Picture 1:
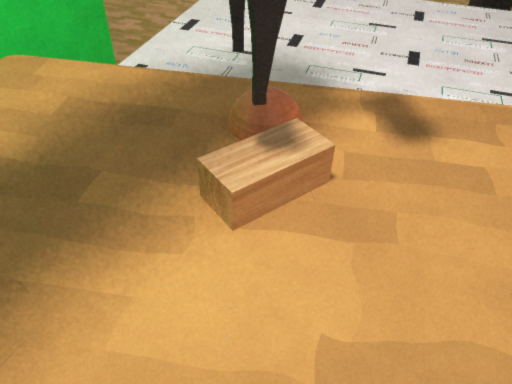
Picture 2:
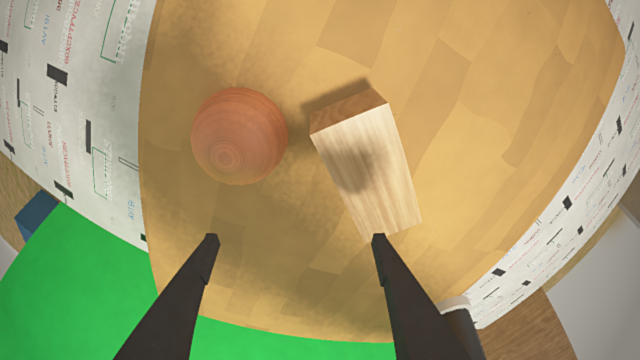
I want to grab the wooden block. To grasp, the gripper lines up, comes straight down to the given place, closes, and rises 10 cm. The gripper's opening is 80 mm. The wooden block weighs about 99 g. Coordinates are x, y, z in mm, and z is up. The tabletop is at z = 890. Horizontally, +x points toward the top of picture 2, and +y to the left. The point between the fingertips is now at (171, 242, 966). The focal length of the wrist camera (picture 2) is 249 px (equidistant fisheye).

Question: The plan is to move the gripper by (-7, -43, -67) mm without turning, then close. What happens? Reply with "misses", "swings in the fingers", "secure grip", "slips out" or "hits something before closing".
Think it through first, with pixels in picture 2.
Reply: Open fingertips: (303, 178) and (407, 177)
Their height above the table: 8 mm
Way in: clear.
The fingers overlap it by 29 mm from their tips.
Width at the pads: 49 mm
Once gripped, the pads press on it about 15° from head-on.
Weight: about 99 g
Center of mass: (370, 170), 15 mm horizontally from the middle of where it's gripped
The pads can hold that.
Answer: secure grip
